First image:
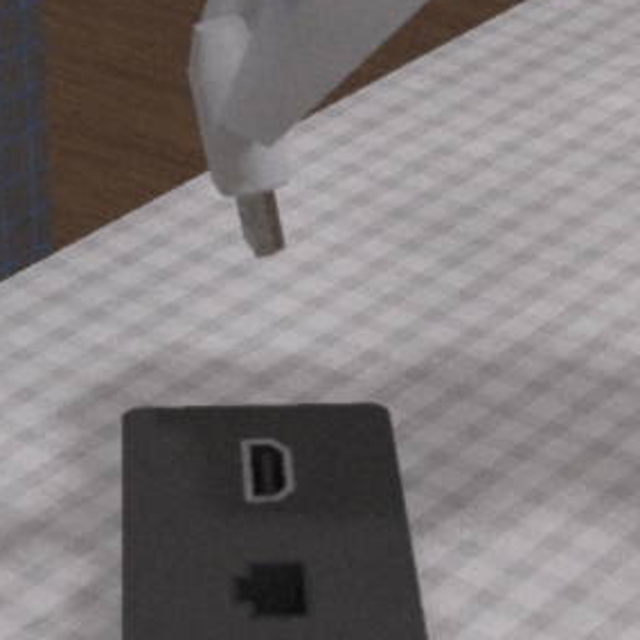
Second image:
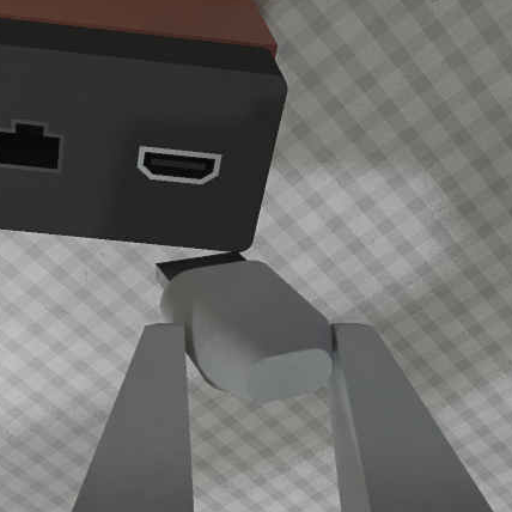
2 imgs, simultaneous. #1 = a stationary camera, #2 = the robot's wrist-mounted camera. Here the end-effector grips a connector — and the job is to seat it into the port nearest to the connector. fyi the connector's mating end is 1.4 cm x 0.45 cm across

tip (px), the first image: x=265, y=245
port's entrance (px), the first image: x=267, y=469
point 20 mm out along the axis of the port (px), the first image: x=268, y=352
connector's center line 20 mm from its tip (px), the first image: x=236, y=104
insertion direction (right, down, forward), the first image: [-0.01, 0.81, 0.58]
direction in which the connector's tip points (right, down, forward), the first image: [0.20, 0.92, 0.34]
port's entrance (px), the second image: x=178, y=166
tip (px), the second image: x=196, y=269
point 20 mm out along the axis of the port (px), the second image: x=184, y=216
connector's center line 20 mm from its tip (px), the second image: x=250, y=330
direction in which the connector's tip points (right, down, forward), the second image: [-0.28, -0.30, 0.91]
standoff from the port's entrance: 37 mm
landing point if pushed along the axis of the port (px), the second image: x=183, y=164
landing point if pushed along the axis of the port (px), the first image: x=264, y=466

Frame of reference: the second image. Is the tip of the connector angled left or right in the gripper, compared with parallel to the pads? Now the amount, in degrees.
16° left

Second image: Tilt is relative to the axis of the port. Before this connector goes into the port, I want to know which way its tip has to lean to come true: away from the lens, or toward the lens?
Toward the lens

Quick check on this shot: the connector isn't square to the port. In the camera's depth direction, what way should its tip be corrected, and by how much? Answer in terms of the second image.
Toward the camera, 7°

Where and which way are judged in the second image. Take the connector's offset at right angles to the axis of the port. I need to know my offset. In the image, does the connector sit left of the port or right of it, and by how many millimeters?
Right of it, 1 mm

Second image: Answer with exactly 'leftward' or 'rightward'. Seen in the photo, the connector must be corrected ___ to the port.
leftward

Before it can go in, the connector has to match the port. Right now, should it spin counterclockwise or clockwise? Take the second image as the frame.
clockwise

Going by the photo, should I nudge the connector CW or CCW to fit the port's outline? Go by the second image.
Nudge it 6° CW.

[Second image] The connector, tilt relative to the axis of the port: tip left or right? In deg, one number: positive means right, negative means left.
-18

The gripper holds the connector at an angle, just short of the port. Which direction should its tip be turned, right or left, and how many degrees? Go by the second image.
Right, 18 degrees

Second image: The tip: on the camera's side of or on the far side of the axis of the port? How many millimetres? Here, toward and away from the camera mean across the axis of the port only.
0 mm

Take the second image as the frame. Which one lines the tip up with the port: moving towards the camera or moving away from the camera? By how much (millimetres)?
0 mm
